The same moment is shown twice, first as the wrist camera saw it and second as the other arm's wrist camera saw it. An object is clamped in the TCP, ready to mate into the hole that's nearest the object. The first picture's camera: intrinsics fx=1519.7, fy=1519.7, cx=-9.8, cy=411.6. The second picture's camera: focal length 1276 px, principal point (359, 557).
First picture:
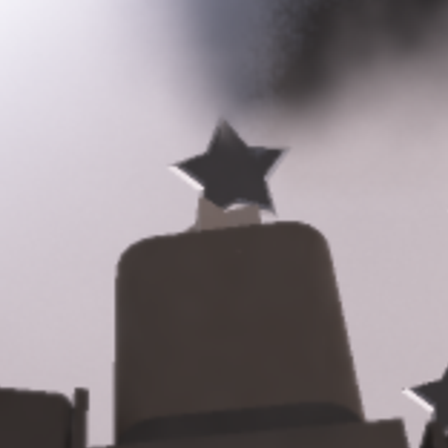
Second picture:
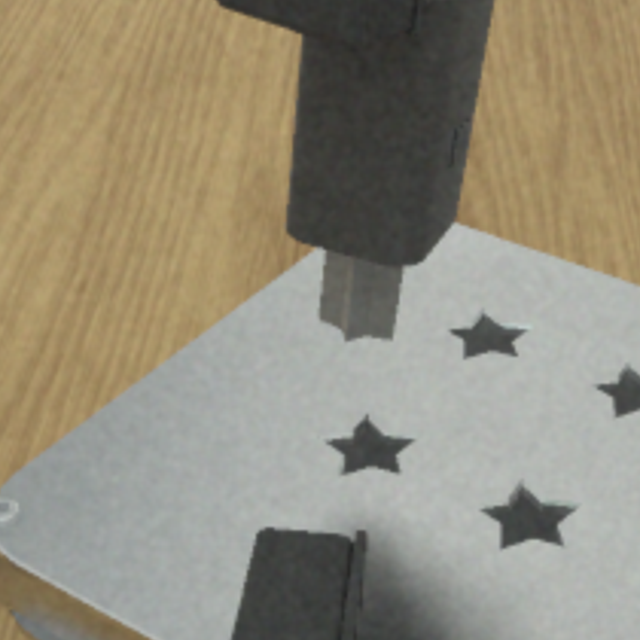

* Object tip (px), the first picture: (219, 234)
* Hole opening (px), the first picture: (231, 176)
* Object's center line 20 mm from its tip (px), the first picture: (228, 331)
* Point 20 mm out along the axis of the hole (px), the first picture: (216, 248)
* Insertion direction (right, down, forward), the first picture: [0.21, -0.54, 0.81]
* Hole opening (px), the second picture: (370, 447)
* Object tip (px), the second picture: (359, 325)
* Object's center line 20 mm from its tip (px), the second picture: (378, 185)
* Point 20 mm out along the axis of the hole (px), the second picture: (372, 332)
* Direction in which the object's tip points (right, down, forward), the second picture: [-0.12, 0.77, 0.62]
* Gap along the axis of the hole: 20.4 mm
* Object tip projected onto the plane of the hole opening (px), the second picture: (358, 441)
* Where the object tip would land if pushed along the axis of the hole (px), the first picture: (234, 160)
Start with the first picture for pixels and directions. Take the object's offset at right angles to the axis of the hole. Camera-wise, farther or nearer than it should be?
Nearer
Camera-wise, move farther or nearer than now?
Farther
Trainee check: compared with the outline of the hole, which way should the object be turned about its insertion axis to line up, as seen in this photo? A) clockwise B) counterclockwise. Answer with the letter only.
A
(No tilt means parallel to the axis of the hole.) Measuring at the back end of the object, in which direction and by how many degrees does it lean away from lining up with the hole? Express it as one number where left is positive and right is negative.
-8°
